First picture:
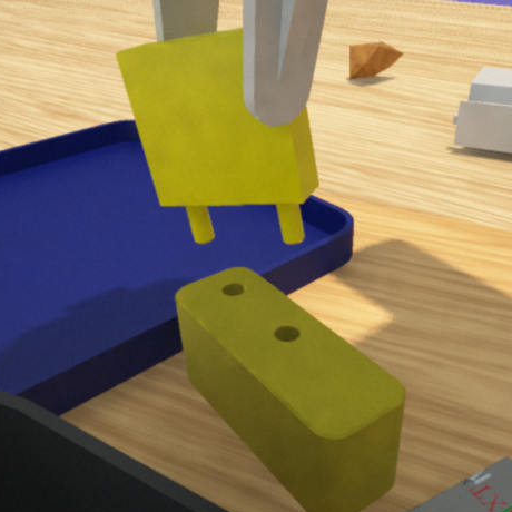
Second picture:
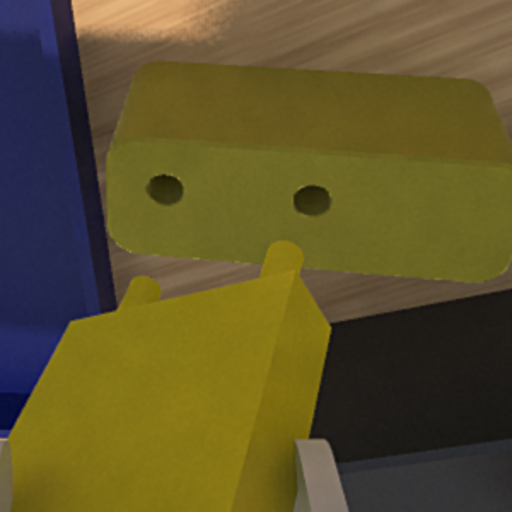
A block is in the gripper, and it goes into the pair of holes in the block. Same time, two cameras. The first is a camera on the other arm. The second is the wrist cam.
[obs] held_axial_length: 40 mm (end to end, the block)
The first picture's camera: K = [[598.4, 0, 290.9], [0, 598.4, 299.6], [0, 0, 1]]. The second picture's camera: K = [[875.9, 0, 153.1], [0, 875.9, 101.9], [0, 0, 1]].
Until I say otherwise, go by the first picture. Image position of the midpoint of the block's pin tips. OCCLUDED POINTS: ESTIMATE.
(248, 240)
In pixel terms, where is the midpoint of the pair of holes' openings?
(258, 309)
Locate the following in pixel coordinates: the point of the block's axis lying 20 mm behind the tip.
(226, 148)
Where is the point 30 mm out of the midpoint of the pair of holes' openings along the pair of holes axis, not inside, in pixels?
(251, 186)
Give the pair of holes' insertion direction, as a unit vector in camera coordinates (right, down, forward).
[0.02, 0.82, 0.57]
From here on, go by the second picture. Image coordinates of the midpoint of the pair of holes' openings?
(238, 195)
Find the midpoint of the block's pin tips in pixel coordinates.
(213, 269)
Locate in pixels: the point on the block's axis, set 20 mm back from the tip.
(168, 388)
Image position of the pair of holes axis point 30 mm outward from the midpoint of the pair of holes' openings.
(225, 342)
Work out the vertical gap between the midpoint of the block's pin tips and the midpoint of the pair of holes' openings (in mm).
16.8 mm
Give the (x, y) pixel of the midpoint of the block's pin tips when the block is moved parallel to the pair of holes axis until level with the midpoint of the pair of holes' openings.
(222, 195)
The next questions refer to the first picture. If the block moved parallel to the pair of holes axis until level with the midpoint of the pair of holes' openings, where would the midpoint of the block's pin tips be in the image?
(252, 305)
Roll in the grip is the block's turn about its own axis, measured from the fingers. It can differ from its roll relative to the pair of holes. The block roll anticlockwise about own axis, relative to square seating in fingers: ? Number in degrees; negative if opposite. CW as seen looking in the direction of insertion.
+32.1
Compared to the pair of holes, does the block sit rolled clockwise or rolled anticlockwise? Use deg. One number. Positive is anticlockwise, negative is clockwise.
+31.0
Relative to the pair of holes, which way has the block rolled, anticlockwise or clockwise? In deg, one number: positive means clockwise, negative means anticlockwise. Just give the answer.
-31.0
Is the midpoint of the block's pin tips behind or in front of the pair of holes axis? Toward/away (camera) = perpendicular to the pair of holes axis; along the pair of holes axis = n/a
behind
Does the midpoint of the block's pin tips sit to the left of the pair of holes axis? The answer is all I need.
yes
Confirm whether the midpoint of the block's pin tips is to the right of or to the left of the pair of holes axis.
left
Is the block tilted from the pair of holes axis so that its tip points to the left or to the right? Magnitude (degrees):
right, 8.7°
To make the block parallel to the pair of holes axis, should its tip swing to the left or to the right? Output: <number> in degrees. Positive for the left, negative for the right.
+8.7
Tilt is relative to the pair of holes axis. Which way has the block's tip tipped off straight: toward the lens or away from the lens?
Toward the lens, by 6.9°.
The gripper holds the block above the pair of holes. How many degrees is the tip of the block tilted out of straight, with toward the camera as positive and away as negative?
+6.9°
